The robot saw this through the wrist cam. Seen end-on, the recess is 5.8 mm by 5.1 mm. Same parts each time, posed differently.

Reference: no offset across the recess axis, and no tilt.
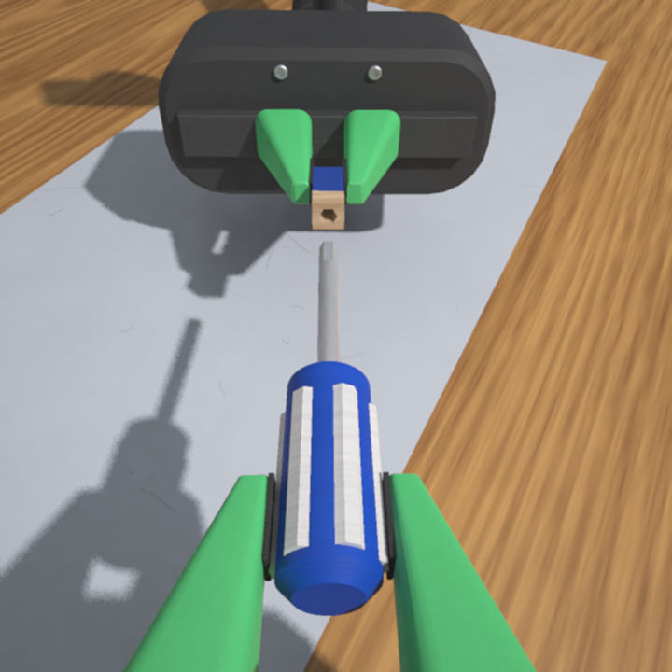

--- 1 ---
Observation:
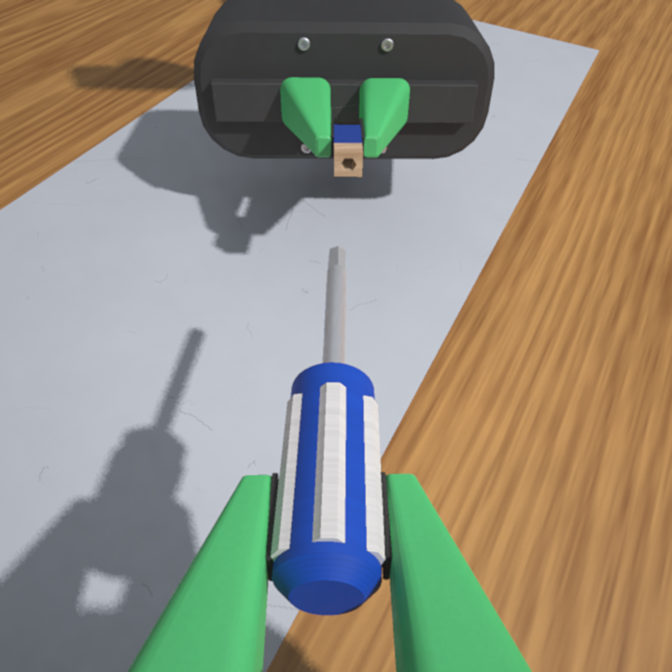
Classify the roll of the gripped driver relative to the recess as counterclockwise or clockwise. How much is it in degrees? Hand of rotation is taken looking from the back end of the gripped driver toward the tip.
21° counterclockwise
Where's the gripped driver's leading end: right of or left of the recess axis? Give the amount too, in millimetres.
4.8 mm left
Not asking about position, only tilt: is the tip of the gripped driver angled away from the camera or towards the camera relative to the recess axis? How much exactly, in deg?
1° away
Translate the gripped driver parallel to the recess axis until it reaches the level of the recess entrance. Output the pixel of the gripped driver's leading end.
(335, 170)
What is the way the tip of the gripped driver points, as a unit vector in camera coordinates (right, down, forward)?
[0.01, -0.65, 0.76]
